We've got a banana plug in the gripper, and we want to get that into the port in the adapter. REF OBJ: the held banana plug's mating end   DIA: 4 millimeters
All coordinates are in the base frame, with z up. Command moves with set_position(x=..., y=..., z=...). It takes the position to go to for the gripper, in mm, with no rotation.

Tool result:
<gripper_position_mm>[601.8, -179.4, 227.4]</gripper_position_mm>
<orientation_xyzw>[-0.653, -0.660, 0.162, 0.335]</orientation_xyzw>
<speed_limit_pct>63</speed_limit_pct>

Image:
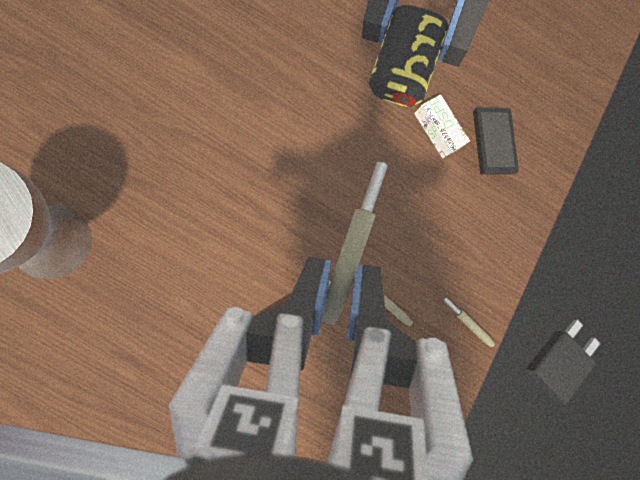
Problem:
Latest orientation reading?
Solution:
[-0.653, -0.660, 0.162, 0.335]
